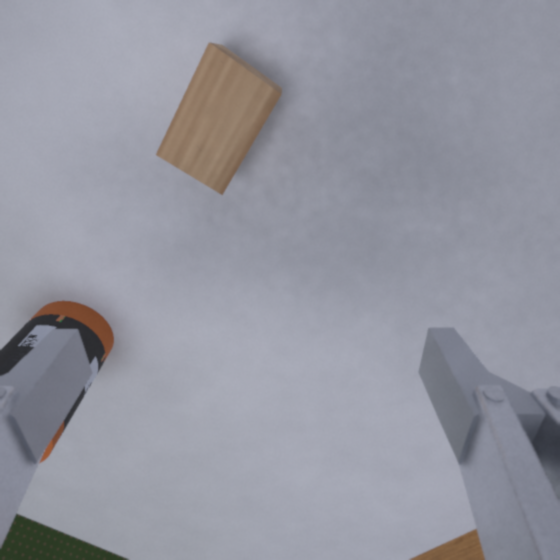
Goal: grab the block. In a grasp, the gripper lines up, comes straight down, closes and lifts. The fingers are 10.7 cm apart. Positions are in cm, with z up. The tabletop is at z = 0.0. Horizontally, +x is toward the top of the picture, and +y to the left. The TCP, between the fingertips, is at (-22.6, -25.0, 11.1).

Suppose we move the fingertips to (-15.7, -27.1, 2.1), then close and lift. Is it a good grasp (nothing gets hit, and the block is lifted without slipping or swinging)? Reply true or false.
false

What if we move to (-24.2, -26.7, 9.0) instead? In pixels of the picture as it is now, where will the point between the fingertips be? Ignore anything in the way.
(304, 350)

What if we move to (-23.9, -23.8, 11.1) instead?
(221, 383)

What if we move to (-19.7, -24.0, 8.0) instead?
(229, 229)

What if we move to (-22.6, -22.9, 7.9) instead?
(205, 297)

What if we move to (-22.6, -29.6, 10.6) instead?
(395, 342)

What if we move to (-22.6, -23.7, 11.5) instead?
(211, 360)

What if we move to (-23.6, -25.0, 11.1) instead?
(254, 377)
